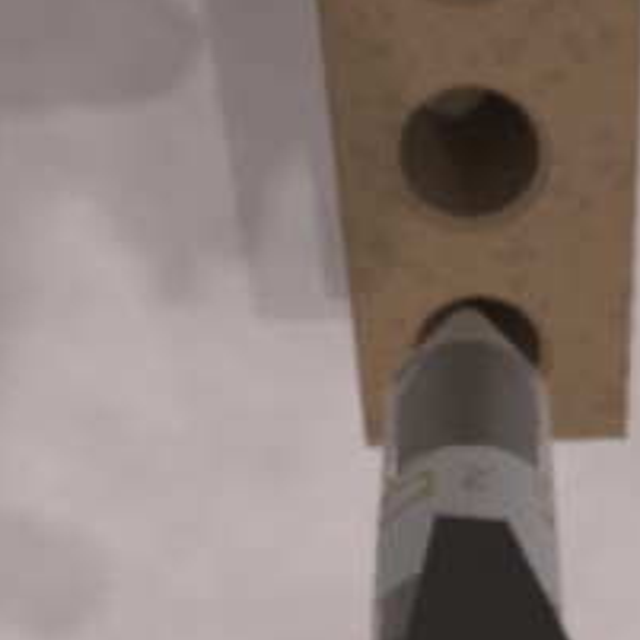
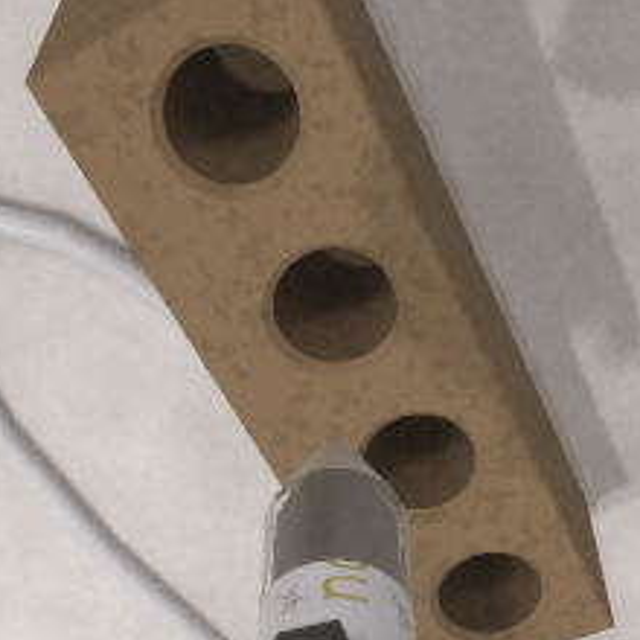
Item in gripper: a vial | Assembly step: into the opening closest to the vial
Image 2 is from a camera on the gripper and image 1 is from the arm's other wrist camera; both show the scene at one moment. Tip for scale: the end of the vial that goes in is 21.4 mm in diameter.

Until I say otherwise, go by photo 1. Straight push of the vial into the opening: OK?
Yes. It's lined up and straight, so slide it straight in.
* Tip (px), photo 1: x=466, y=325
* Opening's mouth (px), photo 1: x=469, y=159
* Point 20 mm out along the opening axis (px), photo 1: x=469, y=224
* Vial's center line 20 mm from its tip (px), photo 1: x=467, y=412
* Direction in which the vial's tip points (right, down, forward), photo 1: [0.00, -0.71, 0.71]
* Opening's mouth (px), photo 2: x=334, y=312
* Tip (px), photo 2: x=336, y=454
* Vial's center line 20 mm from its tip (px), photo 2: x=336, y=531
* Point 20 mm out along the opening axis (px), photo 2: x=334, y=368
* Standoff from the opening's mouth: 47.0 mm
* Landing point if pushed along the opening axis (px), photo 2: x=336, y=310
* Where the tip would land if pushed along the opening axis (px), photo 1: x=466, y=161
